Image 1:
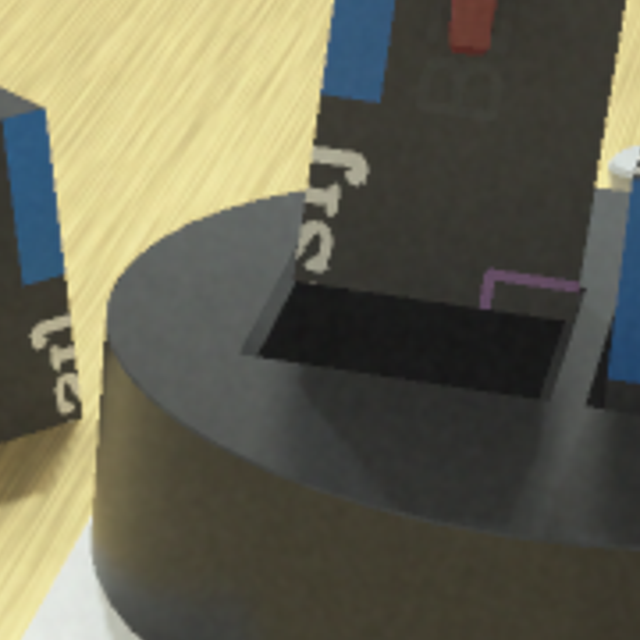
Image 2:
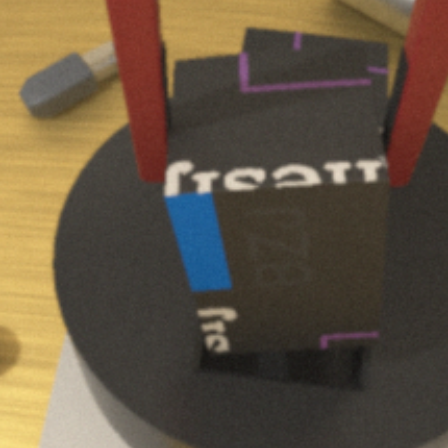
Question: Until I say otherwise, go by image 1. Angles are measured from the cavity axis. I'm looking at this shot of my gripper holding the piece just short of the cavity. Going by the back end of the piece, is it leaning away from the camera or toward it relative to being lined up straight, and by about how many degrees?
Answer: Away from the camera, 8°
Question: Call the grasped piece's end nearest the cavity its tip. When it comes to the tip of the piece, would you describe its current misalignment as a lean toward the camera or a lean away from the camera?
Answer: Toward
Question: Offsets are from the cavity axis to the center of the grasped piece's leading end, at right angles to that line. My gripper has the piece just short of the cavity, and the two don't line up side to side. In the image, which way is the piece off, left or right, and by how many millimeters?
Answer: Right, 1.7 mm
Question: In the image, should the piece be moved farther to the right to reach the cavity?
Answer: No
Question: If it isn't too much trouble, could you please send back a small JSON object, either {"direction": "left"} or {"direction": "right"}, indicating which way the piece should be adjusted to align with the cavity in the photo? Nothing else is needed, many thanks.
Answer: {"direction": "left"}
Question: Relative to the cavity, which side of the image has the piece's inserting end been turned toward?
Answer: Left
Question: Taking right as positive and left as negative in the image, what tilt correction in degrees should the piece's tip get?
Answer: 3°
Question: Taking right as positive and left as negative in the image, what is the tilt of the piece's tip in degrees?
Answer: -3°
